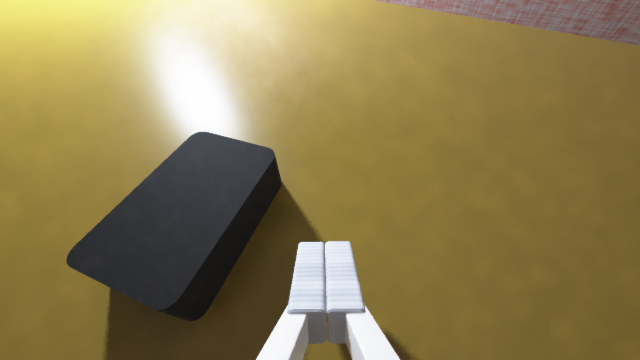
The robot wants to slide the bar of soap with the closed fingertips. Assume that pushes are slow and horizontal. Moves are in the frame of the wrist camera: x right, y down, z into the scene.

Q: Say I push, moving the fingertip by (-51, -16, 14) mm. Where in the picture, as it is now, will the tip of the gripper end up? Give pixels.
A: (220, 212)

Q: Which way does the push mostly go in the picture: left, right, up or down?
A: left

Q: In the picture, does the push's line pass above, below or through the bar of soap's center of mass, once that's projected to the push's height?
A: Through it

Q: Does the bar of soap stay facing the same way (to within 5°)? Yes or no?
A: Yes
